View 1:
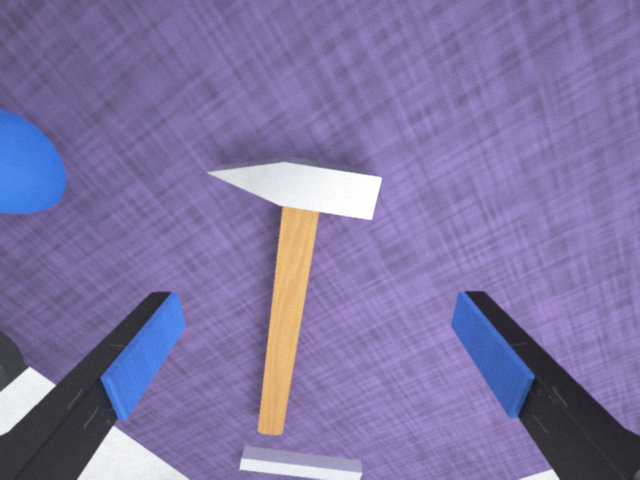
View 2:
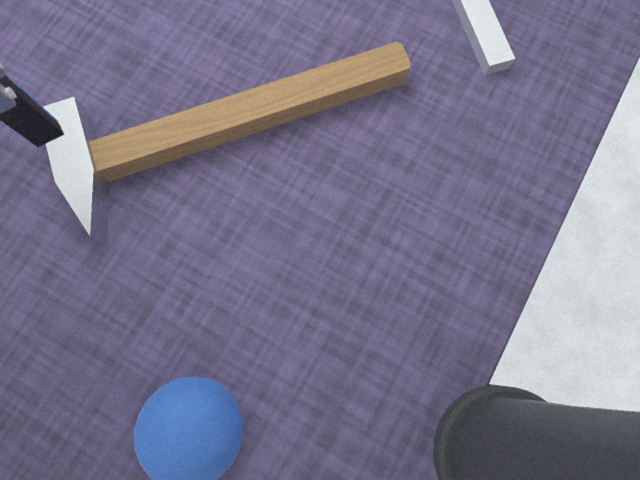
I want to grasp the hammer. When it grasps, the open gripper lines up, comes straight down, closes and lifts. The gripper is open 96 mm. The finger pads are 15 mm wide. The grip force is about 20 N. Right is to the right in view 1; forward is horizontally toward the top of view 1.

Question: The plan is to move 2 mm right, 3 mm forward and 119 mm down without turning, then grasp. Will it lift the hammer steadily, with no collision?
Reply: Yes

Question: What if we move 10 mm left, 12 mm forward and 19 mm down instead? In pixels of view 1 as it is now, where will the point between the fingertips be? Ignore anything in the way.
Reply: (293, 253)

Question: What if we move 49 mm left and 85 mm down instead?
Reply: (240, 224)
